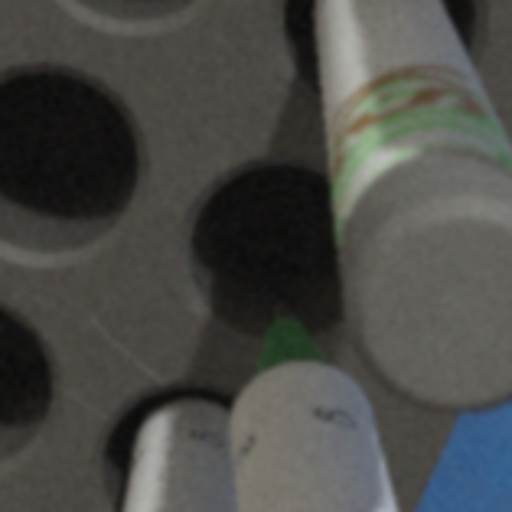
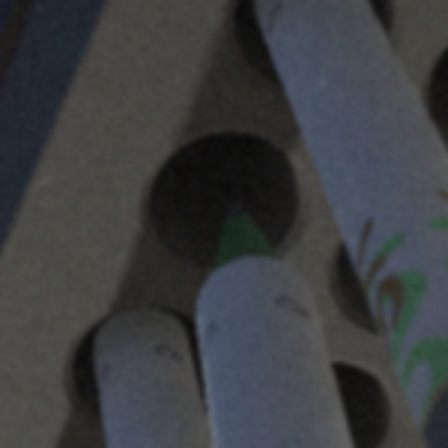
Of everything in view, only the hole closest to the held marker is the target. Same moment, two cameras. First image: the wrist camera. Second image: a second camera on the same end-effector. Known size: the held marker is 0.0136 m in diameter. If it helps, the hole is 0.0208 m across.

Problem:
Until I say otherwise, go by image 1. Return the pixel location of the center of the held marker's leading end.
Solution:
(280, 308)
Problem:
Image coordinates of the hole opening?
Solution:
(281, 257)
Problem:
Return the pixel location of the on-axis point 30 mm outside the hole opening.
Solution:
(281, 343)
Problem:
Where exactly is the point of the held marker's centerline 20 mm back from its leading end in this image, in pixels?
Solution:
(294, 384)
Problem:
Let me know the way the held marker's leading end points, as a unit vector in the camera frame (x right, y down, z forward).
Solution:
[-0.01, -0.38, 0.93]
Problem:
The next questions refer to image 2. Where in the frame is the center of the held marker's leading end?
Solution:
(235, 207)
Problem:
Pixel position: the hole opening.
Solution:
(226, 206)
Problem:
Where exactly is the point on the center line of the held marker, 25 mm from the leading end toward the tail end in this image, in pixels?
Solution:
(251, 291)
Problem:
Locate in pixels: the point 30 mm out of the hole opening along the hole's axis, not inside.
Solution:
(260, 324)
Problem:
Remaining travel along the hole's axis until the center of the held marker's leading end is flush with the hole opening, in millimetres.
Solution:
7.2 mm
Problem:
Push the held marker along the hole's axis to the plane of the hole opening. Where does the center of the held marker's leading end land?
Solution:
(227, 181)
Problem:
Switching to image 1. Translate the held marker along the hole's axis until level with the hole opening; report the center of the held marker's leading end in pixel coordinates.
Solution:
(280, 289)
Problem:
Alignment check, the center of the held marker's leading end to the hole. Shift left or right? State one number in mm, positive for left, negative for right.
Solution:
0.0
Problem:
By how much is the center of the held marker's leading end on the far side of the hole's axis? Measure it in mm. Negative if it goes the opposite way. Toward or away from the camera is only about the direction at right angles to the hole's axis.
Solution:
3.7
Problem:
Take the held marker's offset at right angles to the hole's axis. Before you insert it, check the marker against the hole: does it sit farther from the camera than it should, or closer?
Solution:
Farther
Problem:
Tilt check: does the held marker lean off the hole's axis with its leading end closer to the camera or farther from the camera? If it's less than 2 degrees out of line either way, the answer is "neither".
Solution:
closer
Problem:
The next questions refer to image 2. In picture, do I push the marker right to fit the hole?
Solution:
No
